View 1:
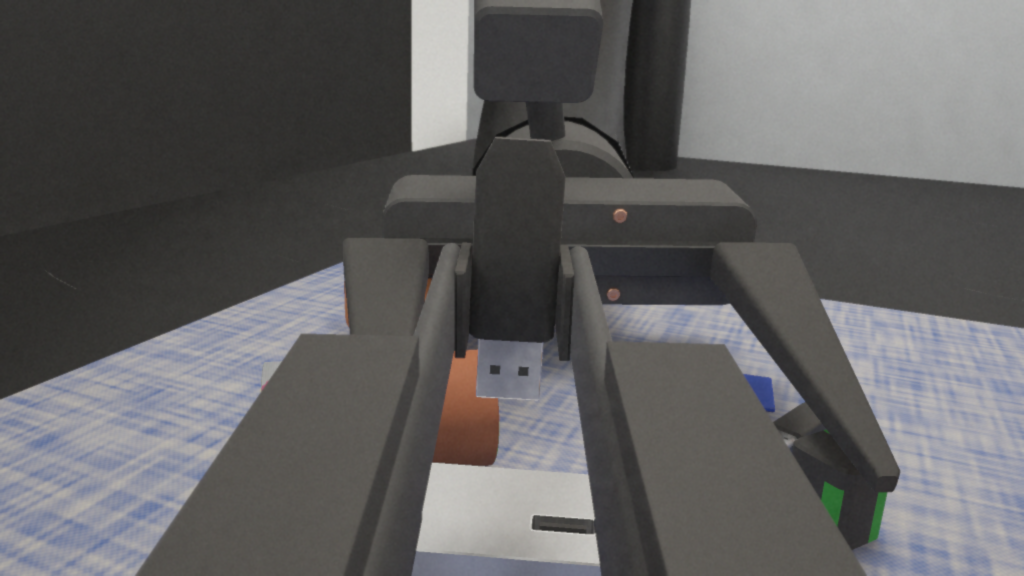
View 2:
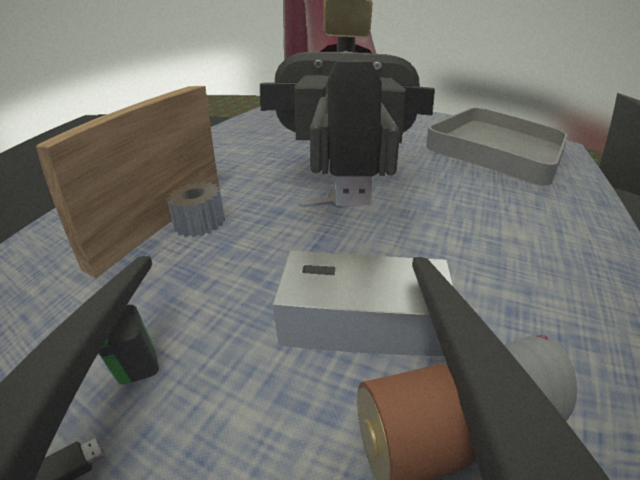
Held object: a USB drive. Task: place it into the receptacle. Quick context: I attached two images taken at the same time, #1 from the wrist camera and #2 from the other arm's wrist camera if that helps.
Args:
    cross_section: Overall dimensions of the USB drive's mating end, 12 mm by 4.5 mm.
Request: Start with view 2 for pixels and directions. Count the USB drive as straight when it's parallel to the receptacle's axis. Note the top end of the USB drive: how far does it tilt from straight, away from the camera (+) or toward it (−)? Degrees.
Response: -4°
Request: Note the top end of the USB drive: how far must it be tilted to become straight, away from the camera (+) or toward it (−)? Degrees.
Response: 4°
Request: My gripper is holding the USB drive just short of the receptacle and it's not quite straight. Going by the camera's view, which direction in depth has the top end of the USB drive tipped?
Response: Toward the camera
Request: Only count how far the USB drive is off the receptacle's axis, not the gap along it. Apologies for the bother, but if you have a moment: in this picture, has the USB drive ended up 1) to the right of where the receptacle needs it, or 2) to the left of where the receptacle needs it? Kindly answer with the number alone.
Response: 1
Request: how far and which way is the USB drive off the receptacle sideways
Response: 12.3 mm right
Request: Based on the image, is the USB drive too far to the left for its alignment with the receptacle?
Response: No
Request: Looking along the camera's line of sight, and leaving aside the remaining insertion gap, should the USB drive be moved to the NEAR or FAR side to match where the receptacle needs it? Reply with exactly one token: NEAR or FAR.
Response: NEAR
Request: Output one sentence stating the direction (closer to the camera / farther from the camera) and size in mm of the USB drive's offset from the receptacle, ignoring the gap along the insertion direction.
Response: The USB drive is 1.0 mm farther from the camera.
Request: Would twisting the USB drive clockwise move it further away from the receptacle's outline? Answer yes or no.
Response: No
